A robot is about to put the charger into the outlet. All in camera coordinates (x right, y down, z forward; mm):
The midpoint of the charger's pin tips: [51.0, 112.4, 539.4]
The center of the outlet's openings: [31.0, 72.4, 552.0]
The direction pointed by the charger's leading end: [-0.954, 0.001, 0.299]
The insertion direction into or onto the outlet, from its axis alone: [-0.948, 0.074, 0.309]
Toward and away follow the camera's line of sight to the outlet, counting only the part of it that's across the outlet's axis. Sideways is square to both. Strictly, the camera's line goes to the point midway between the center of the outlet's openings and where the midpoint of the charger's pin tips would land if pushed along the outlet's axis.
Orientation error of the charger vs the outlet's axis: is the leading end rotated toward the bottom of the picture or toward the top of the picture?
up
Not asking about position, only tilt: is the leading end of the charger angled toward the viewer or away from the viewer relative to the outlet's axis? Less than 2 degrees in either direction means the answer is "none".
none
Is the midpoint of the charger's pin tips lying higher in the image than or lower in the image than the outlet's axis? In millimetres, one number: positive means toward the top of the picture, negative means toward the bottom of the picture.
-42.0
